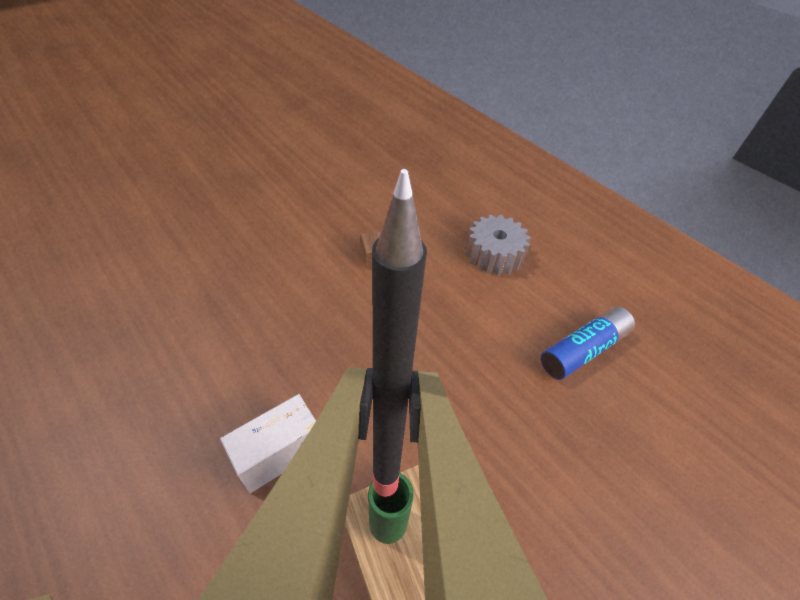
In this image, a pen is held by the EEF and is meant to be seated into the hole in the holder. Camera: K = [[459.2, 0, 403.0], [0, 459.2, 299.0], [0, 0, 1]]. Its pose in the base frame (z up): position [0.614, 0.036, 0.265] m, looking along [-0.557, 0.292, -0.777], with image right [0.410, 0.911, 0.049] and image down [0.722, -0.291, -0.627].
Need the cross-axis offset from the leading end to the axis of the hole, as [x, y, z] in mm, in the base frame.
[0.9, 2.2, 0.0]
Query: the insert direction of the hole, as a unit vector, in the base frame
[0.00, 0.00, -1.00]
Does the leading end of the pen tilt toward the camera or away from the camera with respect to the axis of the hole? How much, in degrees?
toward, 0.4°
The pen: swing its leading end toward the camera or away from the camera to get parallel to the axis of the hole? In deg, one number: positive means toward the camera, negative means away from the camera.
-0.4
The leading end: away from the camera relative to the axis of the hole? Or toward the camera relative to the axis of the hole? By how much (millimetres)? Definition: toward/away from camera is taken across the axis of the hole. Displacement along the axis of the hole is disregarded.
0 mm
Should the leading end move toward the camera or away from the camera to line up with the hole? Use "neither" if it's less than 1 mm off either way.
neither
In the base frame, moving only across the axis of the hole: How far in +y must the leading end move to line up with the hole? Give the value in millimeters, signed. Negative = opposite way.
2
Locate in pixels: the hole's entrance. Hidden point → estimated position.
x=390, y=493
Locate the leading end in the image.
x=385, y=484
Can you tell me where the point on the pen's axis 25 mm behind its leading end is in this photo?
x=387, y=460
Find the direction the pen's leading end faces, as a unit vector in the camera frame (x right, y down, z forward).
[-0.05, 0.63, 0.77]
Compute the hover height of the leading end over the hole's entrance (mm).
12 mm
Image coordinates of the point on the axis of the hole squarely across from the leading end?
x=391, y=484
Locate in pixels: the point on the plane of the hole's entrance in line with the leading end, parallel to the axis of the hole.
x=385, y=493
